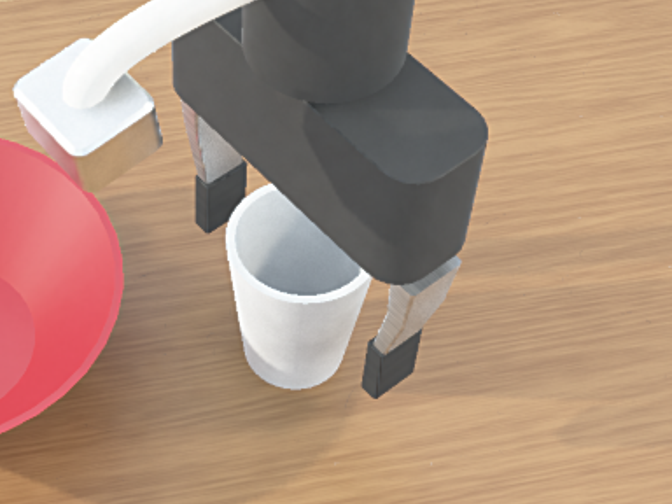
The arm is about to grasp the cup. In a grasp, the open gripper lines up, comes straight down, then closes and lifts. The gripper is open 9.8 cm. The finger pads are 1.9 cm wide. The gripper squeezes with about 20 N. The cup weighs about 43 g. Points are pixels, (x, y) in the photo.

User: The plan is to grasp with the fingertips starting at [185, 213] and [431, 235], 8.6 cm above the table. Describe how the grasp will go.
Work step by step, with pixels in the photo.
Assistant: Way in: clear.
Between the pads: nothing. They close 0.7 cm short of it.
Answer: The fingers miss it, and close on air.
